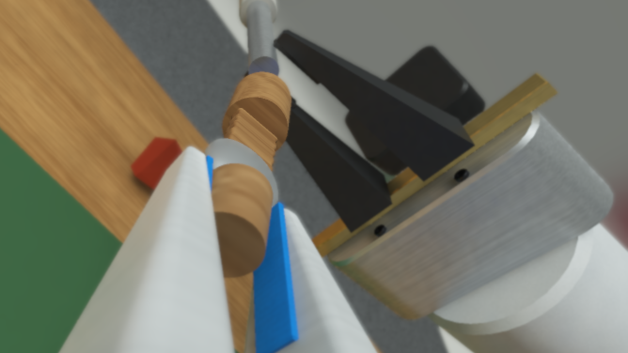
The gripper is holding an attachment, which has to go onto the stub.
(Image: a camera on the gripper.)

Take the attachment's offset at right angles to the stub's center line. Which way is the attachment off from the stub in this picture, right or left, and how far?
Left, 1 mm

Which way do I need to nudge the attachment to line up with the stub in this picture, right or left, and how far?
Right, 1 mm

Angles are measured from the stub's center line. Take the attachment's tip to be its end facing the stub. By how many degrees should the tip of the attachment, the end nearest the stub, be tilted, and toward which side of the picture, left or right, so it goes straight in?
7° to the left

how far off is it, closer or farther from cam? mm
closer, 1 mm

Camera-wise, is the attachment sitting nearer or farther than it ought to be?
nearer

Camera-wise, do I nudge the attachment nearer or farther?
farther

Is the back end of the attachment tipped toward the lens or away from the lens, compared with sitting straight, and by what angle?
Toward the lens, 8°

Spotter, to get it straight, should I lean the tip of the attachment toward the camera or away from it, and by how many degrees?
Toward the camera, 8°

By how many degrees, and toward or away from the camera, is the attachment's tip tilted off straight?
8 degrees, away from the camera.
